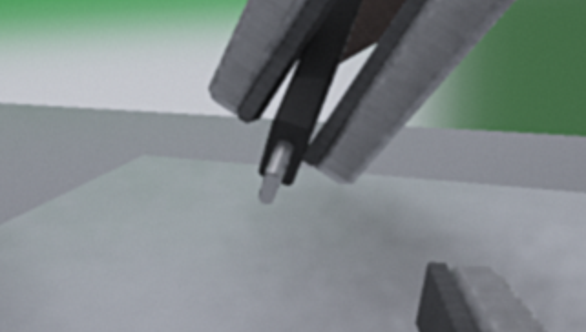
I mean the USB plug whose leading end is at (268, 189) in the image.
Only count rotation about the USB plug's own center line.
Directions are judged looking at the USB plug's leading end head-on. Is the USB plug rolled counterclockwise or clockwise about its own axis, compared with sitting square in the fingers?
counterclockwise
